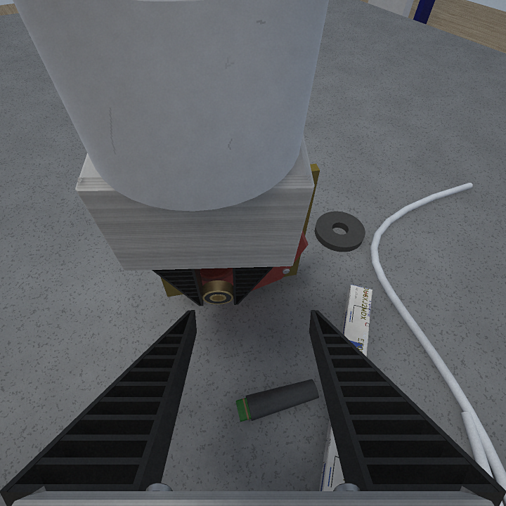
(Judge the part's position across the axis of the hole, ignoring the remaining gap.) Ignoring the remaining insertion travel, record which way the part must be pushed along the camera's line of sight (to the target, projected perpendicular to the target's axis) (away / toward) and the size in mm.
Toward, 10.8 mm

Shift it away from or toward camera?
Toward

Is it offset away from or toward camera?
Away

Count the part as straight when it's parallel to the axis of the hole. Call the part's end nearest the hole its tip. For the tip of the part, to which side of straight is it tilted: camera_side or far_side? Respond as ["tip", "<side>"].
["tip", "camera_side"]

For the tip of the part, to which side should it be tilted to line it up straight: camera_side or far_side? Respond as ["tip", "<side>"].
["tip", "far_side"]

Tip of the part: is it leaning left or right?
Right.

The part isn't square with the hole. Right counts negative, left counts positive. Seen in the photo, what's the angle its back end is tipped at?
10°
